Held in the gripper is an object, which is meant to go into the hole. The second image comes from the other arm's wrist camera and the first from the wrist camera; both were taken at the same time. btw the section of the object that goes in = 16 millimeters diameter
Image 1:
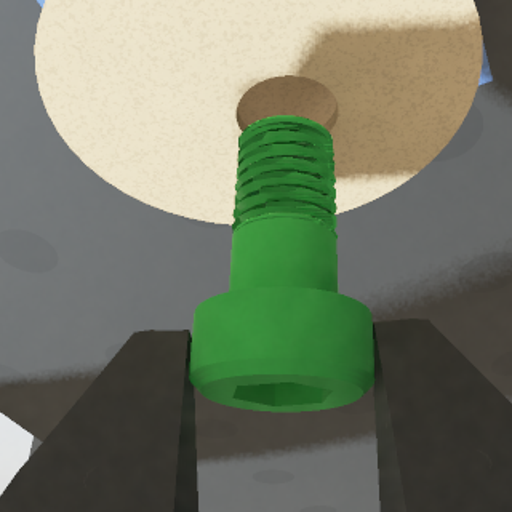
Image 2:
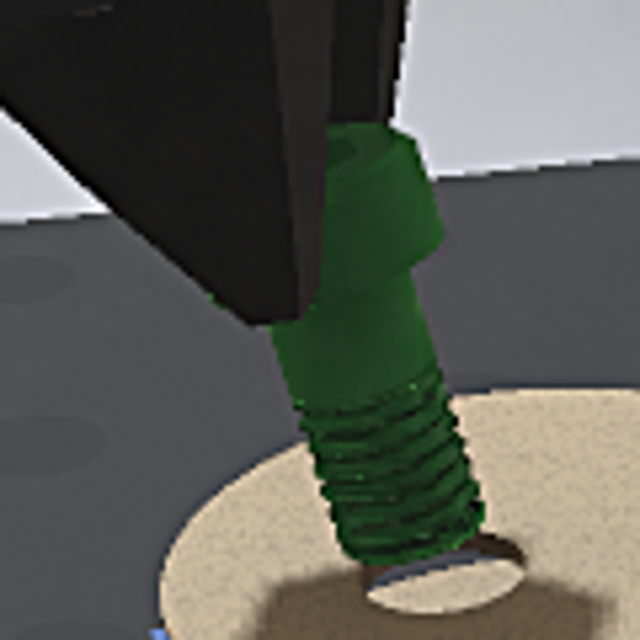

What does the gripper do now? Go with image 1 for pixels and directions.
Tilt the object's tail end 4° right and 8° to the near side, pivoting on its leading end. Shift the object 0.5 mm right and 2.3 mm to the near side. Then slide it straight in.
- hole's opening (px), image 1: (287, 114)
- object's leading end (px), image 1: (286, 141)
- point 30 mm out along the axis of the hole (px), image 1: (297, 267)
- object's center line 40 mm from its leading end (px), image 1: (281, 382)
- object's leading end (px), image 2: (414, 533)
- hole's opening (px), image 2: (442, 569)
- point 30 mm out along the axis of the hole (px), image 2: (395, 309)
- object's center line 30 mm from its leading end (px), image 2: (328, 269)
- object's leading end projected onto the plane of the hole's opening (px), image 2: (420, 567)
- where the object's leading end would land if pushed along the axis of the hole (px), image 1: (284, 124)
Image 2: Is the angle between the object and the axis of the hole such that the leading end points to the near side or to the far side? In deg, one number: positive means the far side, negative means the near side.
-6
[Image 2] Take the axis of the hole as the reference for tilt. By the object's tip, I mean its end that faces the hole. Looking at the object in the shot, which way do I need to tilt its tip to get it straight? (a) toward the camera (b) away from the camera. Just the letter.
b
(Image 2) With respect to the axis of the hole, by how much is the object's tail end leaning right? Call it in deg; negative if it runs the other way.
-7
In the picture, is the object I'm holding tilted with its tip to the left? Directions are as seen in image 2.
No
